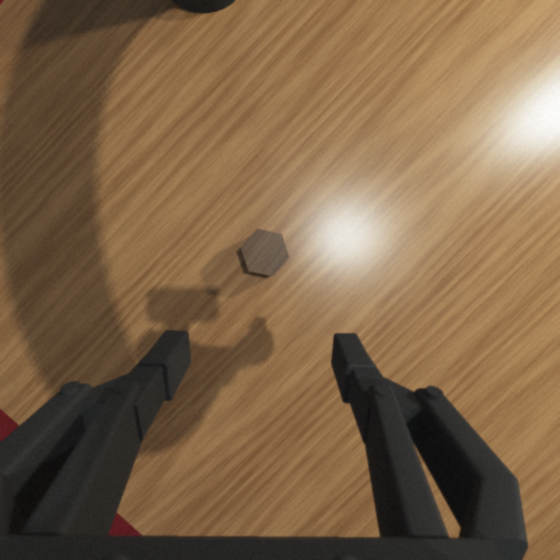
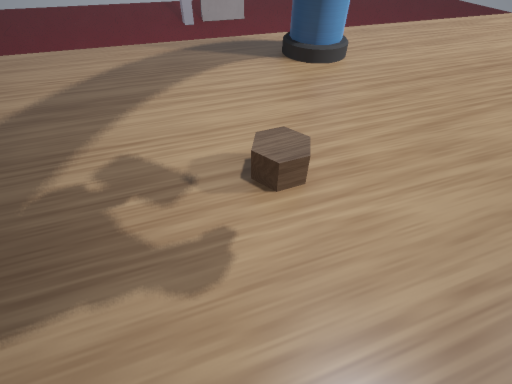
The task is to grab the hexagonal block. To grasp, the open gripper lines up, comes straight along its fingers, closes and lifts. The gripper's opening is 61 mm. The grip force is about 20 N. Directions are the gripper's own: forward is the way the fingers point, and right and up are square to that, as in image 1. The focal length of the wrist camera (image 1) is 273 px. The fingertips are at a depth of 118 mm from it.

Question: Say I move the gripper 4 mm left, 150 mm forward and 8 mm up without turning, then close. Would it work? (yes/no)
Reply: yes

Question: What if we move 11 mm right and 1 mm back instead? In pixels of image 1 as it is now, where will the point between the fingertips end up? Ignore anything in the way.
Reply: [287, 350]

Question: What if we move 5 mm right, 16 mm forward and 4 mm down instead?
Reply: [273, 336]
